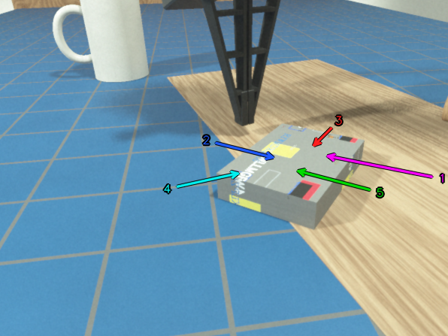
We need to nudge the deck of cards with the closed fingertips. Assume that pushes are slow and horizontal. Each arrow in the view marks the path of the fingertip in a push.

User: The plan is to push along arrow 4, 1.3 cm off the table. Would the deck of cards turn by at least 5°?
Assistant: No.

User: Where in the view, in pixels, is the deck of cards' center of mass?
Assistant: (295, 167)

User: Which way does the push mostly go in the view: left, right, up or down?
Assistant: right

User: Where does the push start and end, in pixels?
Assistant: From (177, 186) to (237, 173)
